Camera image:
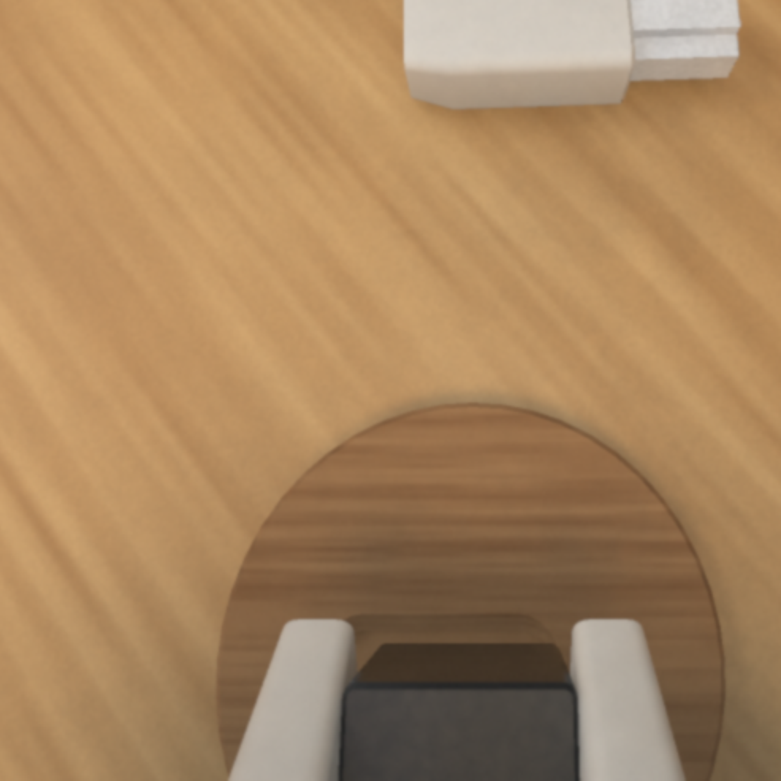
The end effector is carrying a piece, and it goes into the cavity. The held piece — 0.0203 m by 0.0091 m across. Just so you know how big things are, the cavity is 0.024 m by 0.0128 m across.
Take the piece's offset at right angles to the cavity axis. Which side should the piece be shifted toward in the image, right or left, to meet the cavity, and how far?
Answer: Left, 3.6 mm

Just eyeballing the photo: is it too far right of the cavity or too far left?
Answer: It's too far right.

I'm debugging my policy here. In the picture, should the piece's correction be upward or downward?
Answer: Downward

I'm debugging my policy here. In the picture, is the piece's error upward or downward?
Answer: Upward

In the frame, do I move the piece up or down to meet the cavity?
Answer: down
